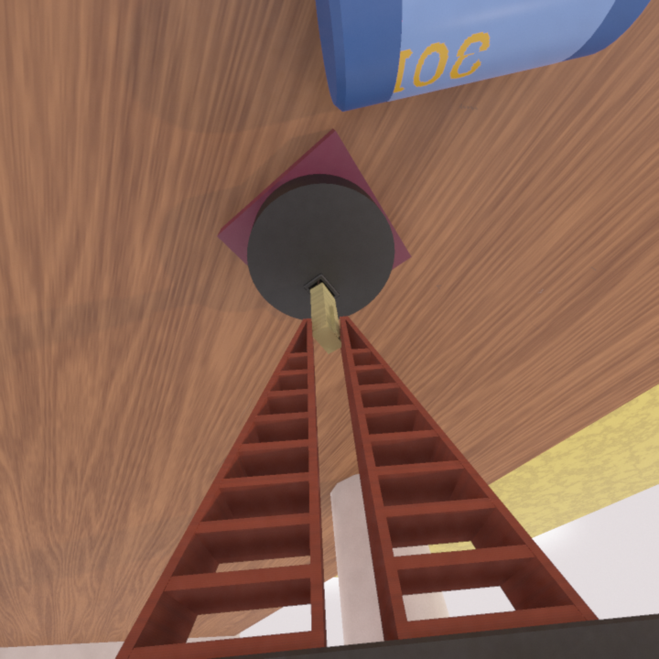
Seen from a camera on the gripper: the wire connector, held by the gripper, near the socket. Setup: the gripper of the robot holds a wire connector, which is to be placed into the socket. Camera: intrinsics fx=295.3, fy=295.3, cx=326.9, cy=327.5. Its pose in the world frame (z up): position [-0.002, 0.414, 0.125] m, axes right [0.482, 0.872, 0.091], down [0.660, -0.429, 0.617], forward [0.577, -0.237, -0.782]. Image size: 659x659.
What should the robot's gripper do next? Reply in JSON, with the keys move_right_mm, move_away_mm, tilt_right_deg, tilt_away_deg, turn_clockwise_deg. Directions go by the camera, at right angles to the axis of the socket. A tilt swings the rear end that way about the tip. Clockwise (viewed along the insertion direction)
{"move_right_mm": -0.2, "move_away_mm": -0.3, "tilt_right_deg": 1, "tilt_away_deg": 2, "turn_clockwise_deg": -4}

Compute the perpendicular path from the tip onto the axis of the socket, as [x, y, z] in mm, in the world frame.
[-0.4, 0.0, 0.0]

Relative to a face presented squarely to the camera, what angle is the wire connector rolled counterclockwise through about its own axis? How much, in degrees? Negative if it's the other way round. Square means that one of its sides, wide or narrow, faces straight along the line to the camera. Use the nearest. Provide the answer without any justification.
28.0

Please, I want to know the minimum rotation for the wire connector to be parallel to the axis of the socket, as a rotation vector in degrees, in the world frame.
[-1, 2, 0]

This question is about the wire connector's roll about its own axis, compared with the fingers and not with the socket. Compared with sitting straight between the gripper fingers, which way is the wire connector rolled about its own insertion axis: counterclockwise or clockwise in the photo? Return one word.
counterclockwise

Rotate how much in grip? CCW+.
-31.0°

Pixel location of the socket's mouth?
[321, 291]

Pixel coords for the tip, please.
[322, 294]

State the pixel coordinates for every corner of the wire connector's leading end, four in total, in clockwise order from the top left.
[310, 289], [322, 282], [334, 298], [323, 305]

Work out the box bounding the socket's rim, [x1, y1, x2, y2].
[307, 278, 335, 304]

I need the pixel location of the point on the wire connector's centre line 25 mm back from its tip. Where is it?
[326, 333]

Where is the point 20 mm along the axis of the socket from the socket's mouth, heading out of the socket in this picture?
[326, 322]

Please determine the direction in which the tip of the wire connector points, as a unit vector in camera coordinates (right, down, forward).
[-0.07, -0.60, 0.80]

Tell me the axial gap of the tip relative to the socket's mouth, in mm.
1.4 mm

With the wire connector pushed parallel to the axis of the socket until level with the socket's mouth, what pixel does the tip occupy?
[322, 292]
